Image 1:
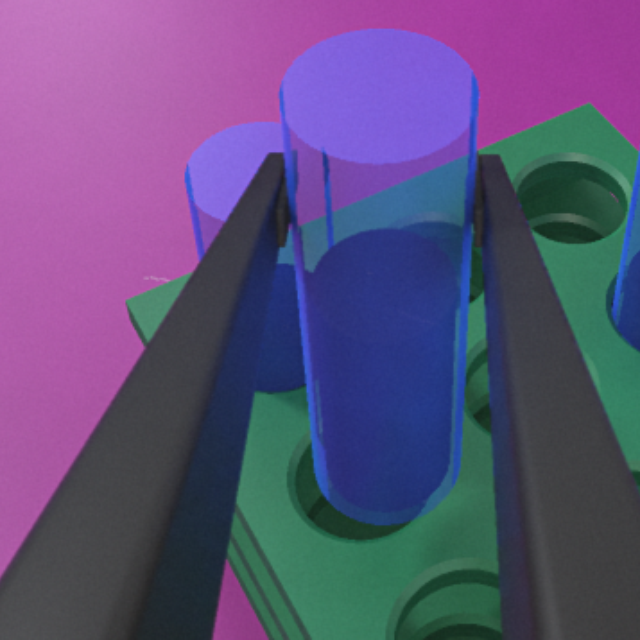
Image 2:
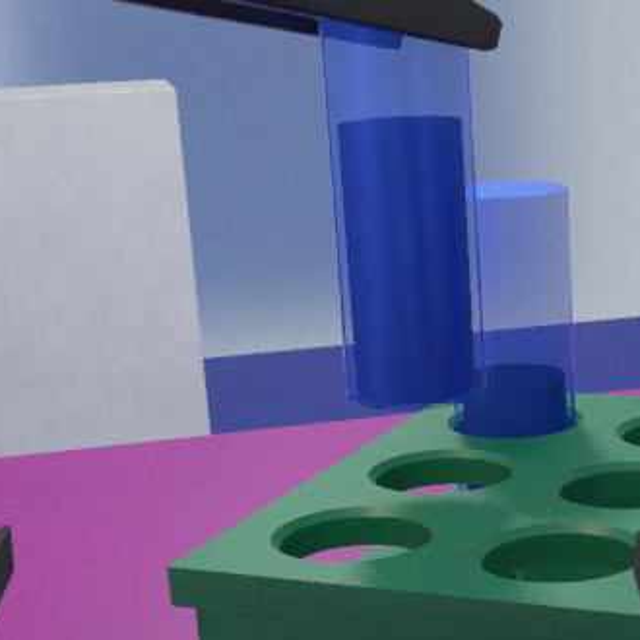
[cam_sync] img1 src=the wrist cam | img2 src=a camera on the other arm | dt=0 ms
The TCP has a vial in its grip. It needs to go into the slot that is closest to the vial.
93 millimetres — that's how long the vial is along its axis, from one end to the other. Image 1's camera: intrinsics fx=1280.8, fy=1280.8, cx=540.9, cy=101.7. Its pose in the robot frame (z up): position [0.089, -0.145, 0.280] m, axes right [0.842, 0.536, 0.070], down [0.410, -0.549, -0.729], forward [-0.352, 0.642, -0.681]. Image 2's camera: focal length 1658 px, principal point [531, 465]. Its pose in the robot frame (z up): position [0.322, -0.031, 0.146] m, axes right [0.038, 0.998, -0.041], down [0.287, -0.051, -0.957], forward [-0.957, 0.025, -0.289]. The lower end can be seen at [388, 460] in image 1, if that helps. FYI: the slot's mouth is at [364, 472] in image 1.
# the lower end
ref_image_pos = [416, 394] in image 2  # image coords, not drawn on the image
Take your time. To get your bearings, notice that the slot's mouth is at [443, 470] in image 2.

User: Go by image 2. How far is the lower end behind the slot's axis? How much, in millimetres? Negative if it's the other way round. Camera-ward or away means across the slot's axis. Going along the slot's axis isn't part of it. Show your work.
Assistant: Image 2: lower end at [416, 394], slot at [443, 470]
Image 1: lower end at [388, 460], slot at [364, 472]
Let g be the gap along the axis, d the offset away from image 2's camera, and s the offset to the right in image 2
s ≈ -4.4 mm
In image 2 it looks 15.0 mm out along the axis: 0.96 g + 0.29 d = 15.0
In image 1 it looks 4.4 mm across the axis (right is positive): -0.78 d + 0.62 s = 4.4
Solving: g = 18.4 mm, d = -9.1 mm
=> -9.1
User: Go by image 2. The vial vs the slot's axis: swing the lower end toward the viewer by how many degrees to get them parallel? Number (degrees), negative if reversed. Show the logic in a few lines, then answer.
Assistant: If it were straight, the vial would be seen about 76° from end-on
It's seen about 76° from end-on
Its top leans 76 - 76 = 0°
=> 0
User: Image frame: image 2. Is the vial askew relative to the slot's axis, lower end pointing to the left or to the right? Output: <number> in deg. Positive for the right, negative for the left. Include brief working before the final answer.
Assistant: Lower end at [416, 394]
50 mm back along its center line: [400, 132]
If it were straight, that would be at [400, 132]
The difference has a component of 0.0 px to the left
At about 5.41 px/mm, that's 0.0 / 5.41 = 0.0 mm
Its top leans asin(0.0 / 50) = 0° that way
=> 0
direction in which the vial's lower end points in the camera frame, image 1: [-0.07, 0.73, 0.68]
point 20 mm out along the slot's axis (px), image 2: [438, 374]
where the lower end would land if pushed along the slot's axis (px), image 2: [422, 484]
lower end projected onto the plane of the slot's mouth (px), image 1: [389, 511]
